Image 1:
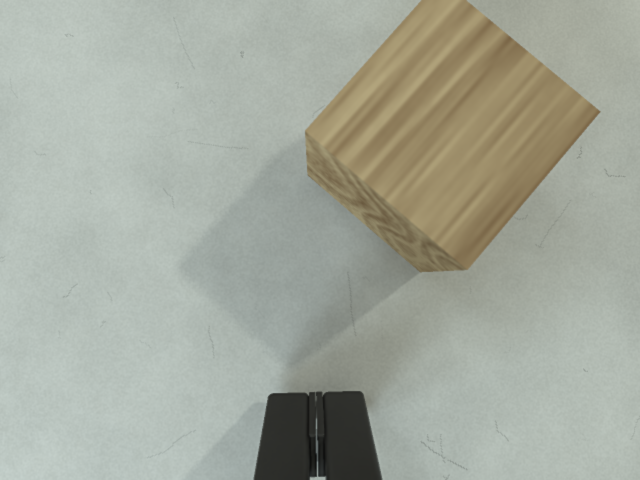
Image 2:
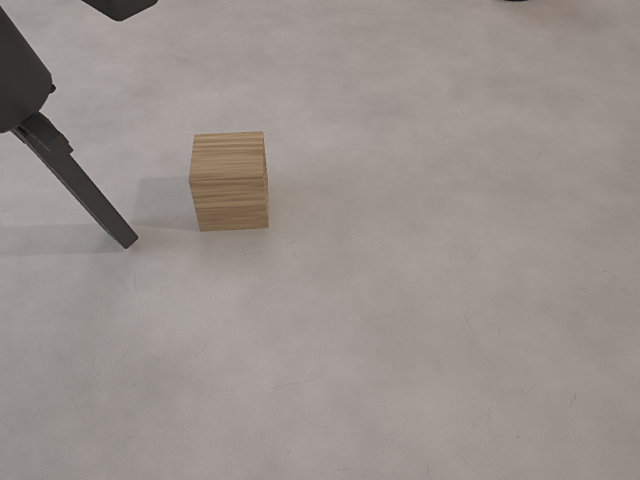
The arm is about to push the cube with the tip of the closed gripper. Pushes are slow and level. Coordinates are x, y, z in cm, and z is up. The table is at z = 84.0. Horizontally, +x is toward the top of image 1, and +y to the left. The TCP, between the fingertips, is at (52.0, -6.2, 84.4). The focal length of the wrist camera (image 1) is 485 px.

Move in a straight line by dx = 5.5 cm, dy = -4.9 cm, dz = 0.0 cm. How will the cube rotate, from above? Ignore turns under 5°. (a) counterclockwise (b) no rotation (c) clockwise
a
